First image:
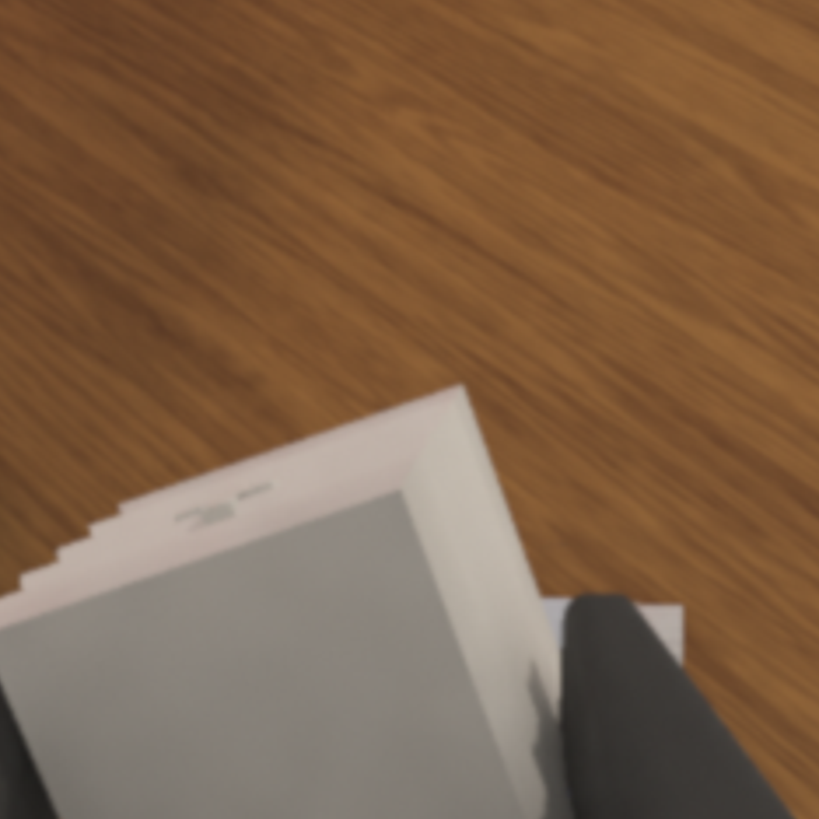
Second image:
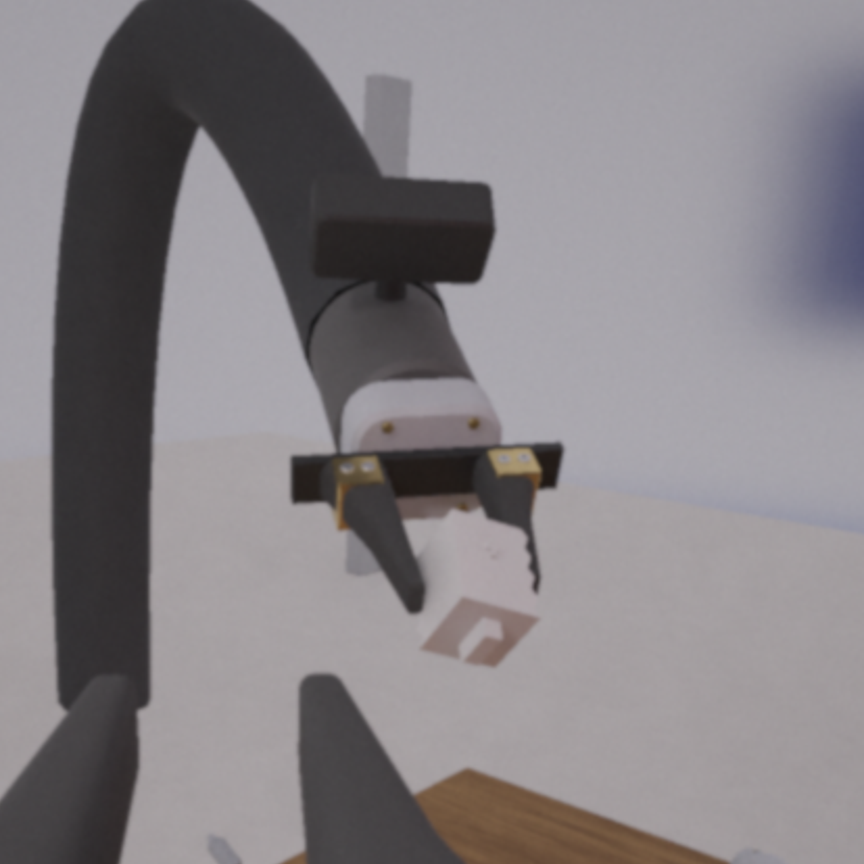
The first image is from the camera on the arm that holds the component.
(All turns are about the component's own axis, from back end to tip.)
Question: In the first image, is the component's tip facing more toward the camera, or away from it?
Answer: away
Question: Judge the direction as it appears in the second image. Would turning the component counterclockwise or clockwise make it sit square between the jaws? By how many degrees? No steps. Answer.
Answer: 20° counterclockwise
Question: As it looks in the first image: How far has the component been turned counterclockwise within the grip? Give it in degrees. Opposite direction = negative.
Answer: 20
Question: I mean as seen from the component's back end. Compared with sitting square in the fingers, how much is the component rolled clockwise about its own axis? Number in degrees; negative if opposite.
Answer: -20
